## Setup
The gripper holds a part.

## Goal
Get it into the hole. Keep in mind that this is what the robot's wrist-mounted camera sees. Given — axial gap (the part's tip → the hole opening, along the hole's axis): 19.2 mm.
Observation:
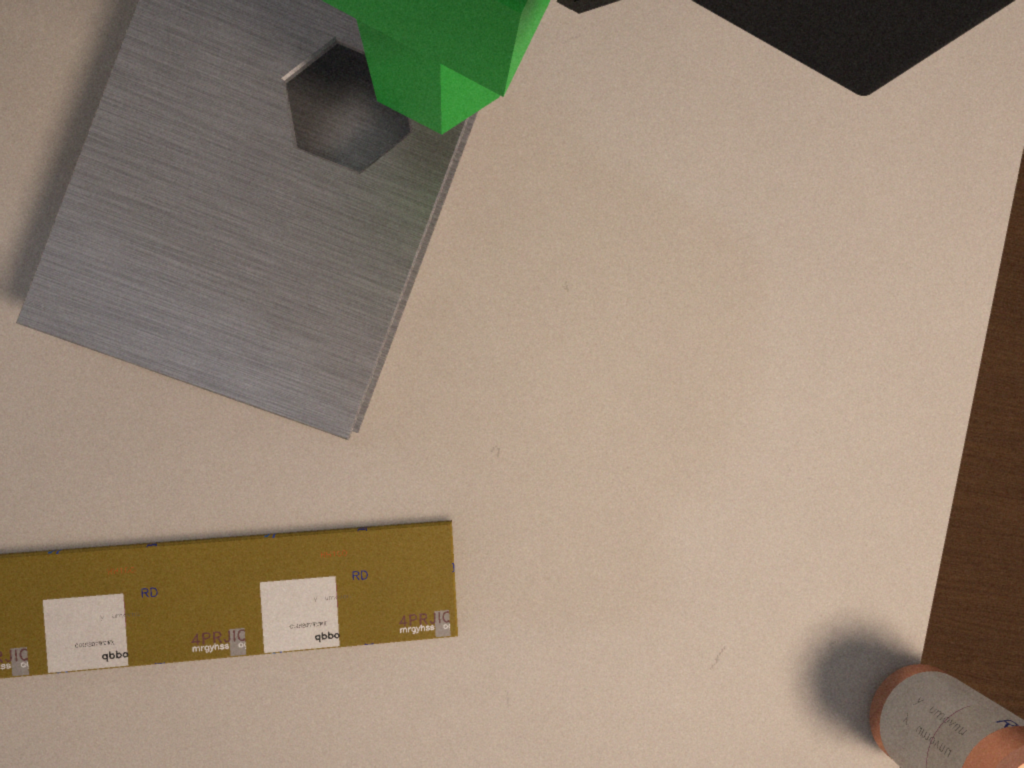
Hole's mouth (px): (347, 105)
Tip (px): (436, 63)
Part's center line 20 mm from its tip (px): (434, 12)
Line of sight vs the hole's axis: 22.5°
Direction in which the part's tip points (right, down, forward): [-0.10, -0.02, 0.99]
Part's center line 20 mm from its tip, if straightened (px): (434, 13)
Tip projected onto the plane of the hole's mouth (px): (437, 100)
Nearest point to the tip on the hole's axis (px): (333, 69)
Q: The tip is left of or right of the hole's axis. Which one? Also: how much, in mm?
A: Right, 21.5 mm
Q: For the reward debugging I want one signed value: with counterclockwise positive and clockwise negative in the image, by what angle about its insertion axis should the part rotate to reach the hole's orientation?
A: 5.4°
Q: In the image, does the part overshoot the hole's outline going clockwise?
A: Yes.
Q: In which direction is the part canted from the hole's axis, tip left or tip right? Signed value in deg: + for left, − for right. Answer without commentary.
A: 0.1
